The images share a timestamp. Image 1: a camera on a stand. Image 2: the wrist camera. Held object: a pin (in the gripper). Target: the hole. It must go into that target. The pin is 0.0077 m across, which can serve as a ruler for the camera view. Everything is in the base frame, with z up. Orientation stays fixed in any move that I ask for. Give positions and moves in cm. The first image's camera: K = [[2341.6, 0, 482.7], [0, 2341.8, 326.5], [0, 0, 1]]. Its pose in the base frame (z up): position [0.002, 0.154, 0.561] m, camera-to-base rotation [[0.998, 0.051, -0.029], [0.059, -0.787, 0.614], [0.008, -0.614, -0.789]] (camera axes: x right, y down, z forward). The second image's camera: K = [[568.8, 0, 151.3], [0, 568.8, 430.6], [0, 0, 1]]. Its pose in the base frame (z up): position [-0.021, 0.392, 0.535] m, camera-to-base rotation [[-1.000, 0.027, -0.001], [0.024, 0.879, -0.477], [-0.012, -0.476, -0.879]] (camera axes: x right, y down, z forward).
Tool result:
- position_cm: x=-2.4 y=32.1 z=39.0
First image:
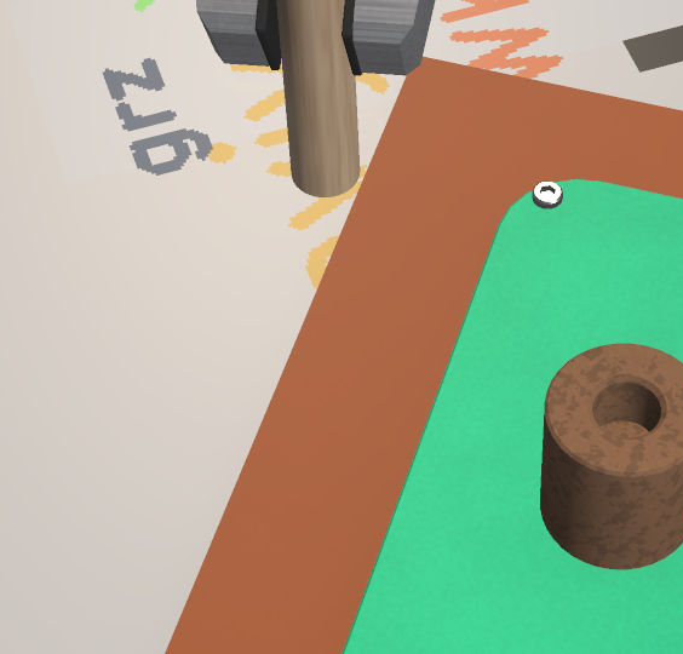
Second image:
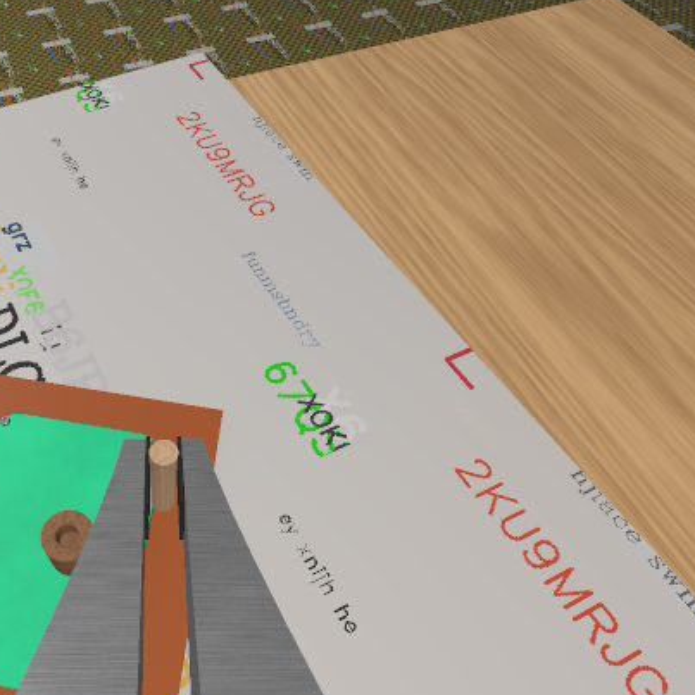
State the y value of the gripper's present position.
32.1 cm

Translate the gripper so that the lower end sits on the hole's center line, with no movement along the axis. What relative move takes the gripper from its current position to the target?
x=3.6 y=-0.2 z=0.0
